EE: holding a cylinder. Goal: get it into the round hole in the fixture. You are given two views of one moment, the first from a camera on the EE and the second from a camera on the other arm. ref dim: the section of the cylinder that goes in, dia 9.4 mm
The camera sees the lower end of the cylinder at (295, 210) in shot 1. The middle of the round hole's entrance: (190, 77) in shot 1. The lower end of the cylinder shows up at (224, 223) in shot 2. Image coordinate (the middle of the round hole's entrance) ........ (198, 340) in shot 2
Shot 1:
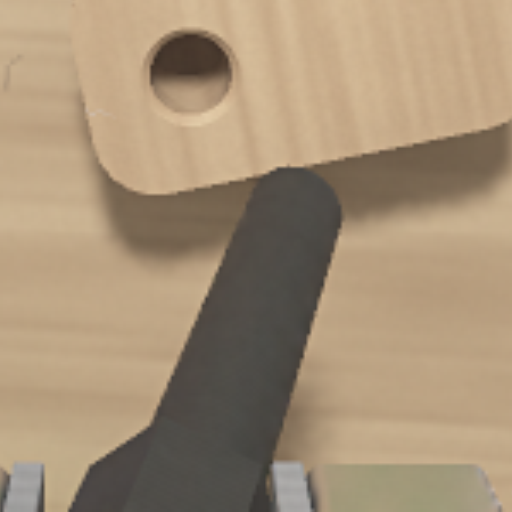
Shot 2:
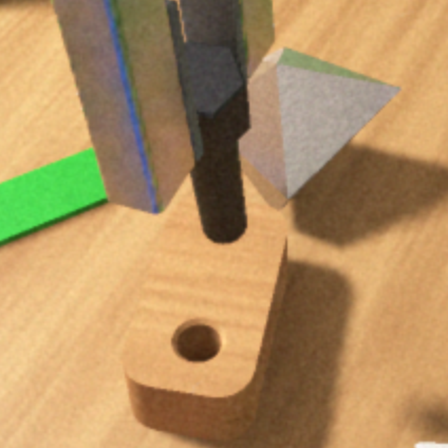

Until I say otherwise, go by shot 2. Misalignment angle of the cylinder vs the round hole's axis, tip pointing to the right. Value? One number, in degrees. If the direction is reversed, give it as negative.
3
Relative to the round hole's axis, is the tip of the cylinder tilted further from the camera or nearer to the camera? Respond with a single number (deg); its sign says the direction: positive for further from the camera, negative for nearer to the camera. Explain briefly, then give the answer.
Tip at (224, 223)
50 mm back along its center line: (203, 96)
If it were straight, that would be at (213, 27)
The difference has a component of 58.1 px nearer to the camera
At about 4.06 px/mm, that's 58.1 / 4.06 = 14.3 mm
Its back end leans asin(14.3 / 50) = 17° that way, so its tip points further from the camera
Final answer: 17
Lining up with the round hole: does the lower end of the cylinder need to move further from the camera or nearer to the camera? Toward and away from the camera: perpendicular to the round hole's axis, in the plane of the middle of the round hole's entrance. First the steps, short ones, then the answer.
Shot 2: tip at (224, 223), round hole at (198, 340)
Shot 1: tip at (295, 210), round hole at (190, 77)
Let g be the gap along the axis, d the offset away from shot 2's camera, and s the offset to the right in shot 2
s ≈ 7.2 mm
In shot 2 it looks 23.0 mm out along the axis: 0.56 g + 0.83 d - 0.02 s = 23.0
In shot 1 it looks 9.5 mm across the axis (right is positive): 0.91 d + 0.42 s = 9.5
Solving: g = 30.8 mm, d = 7.1 mm
Final answer: nearer
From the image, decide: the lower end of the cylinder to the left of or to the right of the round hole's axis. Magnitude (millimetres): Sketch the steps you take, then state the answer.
Tip at (224, 223), round hole at (198, 340)
Gap along the axis ≈ 30.8 mm
Pushed straight in, it lands at (229, 311)
Its miss has a component of 32.5 px to the right
Scale that way ≈ 4.48 px/mm
Offset = 32.5 / 4.48 = 7.3 mm
Final answer: right, 7.3 mm
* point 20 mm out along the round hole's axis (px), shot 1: (194, 140)
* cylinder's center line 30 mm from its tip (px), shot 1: (225, 403)
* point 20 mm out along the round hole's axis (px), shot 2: (193, 286)
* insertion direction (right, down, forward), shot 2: [0.00, 0.65, 0.76]
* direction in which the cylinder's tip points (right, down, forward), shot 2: [0.03, 0.40, 0.92]
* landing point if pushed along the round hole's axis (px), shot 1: (270, 101)
